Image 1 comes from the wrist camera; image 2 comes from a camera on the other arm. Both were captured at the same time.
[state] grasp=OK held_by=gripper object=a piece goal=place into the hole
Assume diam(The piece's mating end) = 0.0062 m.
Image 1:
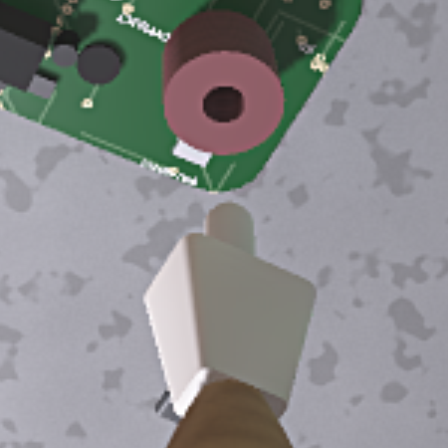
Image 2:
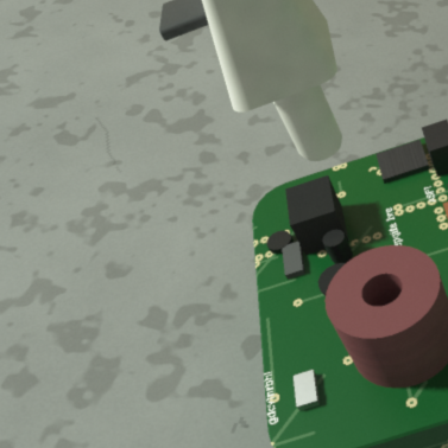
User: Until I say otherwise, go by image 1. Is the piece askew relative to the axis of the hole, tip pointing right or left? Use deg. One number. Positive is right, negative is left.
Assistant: +4
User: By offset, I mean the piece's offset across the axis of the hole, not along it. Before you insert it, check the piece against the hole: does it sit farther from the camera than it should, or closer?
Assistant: Closer
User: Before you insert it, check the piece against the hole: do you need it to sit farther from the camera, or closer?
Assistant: Farther
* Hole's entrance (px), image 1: (223, 104)
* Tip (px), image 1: (229, 218)
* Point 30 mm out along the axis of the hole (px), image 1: (240, 233)
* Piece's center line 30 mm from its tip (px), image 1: (230, 424)
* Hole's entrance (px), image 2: (381, 289)
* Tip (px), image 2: (322, 148)
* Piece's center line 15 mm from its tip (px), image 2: (275, 49)
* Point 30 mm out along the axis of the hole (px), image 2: (318, 145)
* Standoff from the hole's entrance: 0.0282 m
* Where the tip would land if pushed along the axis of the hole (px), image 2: (381, 282)
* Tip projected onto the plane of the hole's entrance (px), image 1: (215, 99)
